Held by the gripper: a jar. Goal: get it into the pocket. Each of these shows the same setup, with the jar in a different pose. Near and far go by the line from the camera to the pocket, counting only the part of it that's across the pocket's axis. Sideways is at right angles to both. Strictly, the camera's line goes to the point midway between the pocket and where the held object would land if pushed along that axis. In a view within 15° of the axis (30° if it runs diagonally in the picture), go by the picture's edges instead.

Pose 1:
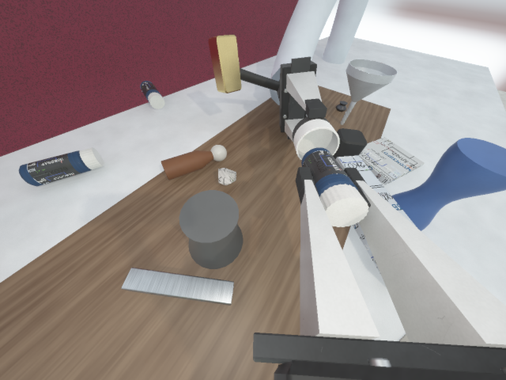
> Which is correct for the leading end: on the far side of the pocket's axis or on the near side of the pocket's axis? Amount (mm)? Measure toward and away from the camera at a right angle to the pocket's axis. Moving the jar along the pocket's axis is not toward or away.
far side, 7 mm
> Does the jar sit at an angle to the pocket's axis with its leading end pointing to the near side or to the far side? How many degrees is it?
far side, 5°
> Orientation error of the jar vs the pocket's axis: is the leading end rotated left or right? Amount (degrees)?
left, 3°
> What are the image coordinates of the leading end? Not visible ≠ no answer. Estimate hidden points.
(315, 159)

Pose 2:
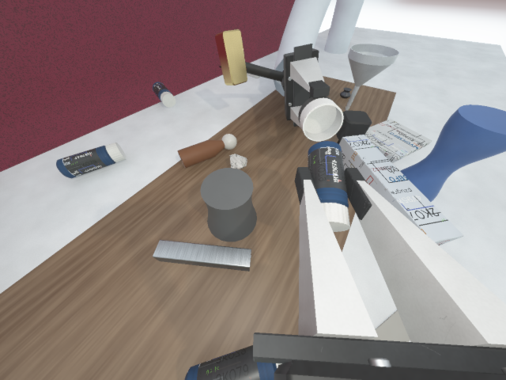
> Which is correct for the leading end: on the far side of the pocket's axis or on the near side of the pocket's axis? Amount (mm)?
far side, 4 mm
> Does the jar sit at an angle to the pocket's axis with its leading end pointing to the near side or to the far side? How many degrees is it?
near side, 11°
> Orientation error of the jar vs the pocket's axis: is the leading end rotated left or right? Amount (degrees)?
right, 17°
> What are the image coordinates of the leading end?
(323, 149)

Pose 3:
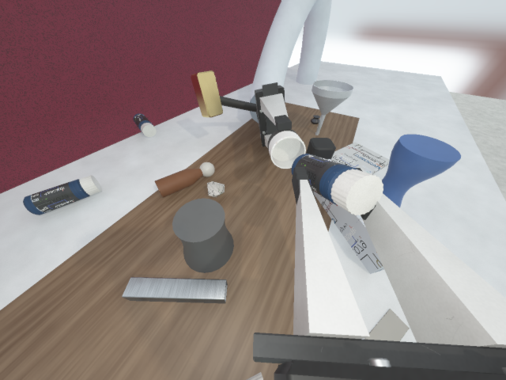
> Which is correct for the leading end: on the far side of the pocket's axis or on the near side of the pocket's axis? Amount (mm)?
far side, 4 mm
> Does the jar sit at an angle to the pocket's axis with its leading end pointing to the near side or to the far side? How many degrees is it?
far side, 7°
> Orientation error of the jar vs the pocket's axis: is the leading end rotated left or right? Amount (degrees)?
left, 18°
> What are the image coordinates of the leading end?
(303, 167)

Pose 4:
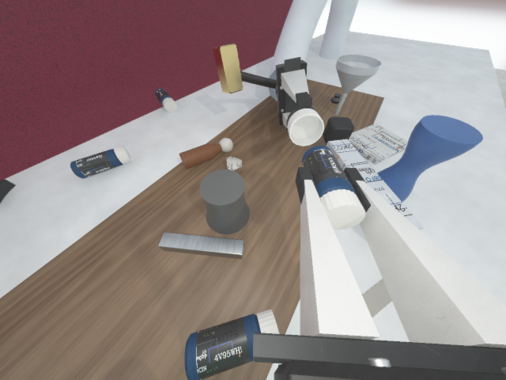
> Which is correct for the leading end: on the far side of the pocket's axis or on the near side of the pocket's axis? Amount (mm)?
far side, 2 mm
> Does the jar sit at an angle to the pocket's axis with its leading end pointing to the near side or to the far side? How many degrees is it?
0°
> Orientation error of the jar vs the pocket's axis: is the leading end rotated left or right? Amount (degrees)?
0°
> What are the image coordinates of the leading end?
(316, 157)

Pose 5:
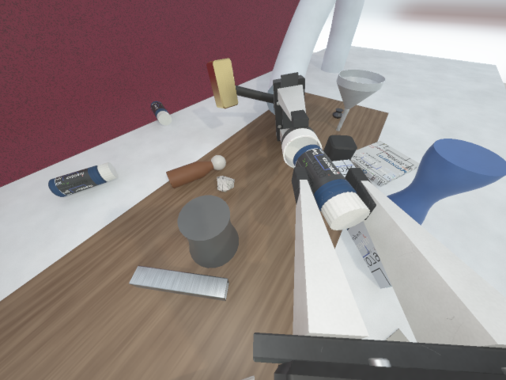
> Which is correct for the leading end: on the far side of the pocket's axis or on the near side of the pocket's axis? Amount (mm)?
near side, 5 mm
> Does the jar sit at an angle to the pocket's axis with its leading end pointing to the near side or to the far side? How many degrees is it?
near side, 13°
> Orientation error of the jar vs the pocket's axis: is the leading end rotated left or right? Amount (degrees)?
left, 10°
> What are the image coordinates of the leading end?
(306, 155)

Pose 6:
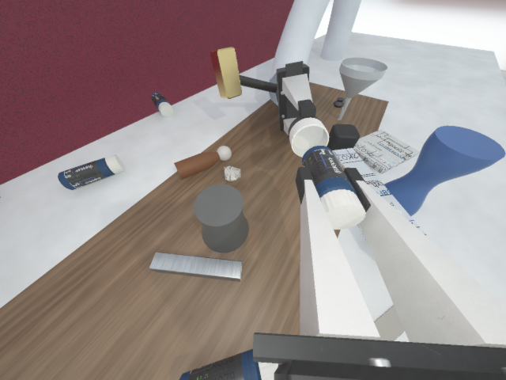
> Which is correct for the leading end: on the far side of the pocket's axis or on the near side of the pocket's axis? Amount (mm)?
0 mm
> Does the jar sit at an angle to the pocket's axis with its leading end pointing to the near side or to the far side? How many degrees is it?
0°
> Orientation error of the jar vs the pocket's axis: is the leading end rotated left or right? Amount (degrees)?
0°
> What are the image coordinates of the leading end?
(316, 157)

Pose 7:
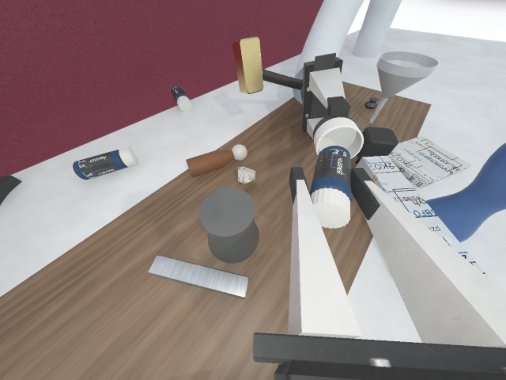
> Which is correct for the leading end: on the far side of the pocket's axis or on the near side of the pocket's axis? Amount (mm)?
far side, 6 mm
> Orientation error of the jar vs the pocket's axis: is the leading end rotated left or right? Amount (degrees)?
right, 12°
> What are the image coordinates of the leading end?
(333, 157)

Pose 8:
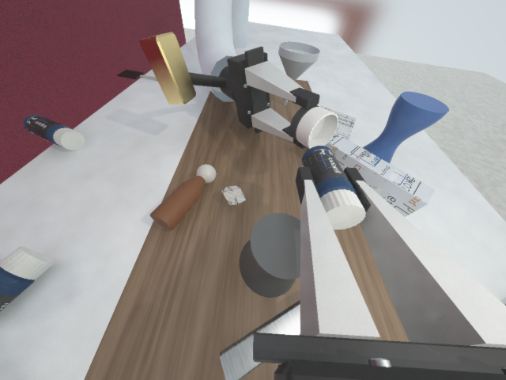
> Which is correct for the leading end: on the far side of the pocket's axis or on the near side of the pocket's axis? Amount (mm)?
near side, 9 mm
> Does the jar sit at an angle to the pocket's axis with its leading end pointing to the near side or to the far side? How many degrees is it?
far side, 28°
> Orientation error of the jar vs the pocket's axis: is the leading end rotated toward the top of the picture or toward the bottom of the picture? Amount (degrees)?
up, 15°
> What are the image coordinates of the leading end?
(316, 157)
